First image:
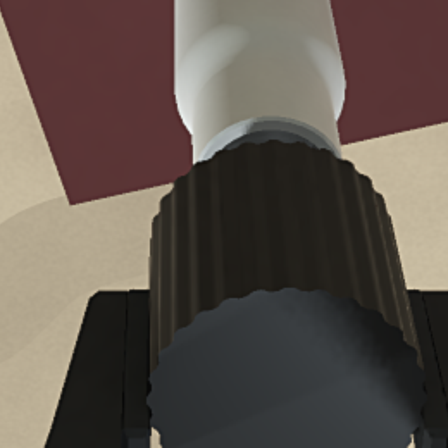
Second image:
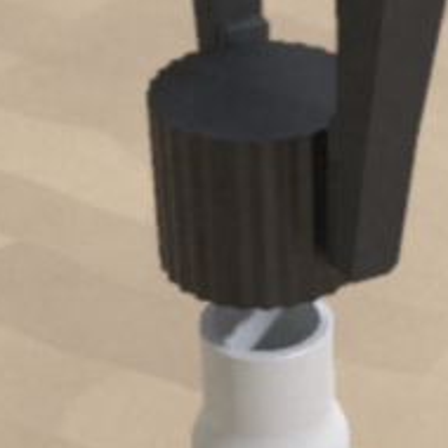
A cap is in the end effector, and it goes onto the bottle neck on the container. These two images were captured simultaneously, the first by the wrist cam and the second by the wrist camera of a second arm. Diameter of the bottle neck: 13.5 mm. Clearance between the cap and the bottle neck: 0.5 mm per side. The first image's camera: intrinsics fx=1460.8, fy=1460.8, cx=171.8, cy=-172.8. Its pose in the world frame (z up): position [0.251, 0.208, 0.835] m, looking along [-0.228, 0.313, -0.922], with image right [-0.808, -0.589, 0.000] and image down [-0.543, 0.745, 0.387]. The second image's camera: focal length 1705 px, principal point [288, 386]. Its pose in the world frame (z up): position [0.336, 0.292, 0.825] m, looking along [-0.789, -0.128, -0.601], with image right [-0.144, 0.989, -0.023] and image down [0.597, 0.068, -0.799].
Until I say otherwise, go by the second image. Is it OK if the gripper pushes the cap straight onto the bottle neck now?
Yes. It's lined up and straight, so guide it straight on.

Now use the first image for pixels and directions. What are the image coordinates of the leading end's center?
[271, 241]

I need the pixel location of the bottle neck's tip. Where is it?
[269, 182]

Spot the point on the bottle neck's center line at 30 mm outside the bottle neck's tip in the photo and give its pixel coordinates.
[296, 446]

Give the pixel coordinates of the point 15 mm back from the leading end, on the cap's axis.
[284, 373]

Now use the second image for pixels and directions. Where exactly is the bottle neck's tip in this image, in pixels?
[265, 319]

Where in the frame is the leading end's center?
[263, 252]

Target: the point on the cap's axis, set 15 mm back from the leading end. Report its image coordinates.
[258, 113]

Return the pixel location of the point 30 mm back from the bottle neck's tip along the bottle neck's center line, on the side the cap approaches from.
[254, 42]

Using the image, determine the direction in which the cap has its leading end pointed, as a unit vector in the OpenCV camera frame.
[0.02, 0.80, 0.60]

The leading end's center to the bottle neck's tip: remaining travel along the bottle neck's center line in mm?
8 mm

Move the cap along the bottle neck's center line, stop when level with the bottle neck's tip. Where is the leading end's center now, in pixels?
[265, 321]

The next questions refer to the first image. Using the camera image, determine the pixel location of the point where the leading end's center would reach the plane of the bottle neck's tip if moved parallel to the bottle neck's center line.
[265, 181]
